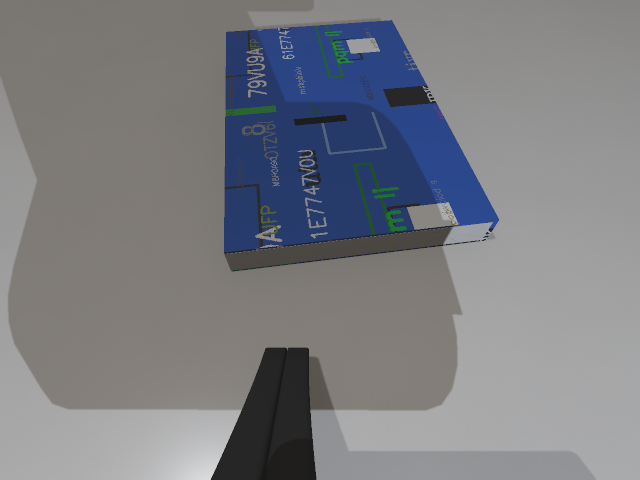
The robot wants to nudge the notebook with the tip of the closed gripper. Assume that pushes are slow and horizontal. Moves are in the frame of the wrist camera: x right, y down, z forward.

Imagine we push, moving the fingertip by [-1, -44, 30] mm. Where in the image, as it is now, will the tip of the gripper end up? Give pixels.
[292, 213]

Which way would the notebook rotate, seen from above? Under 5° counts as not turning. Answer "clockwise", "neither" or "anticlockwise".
neither
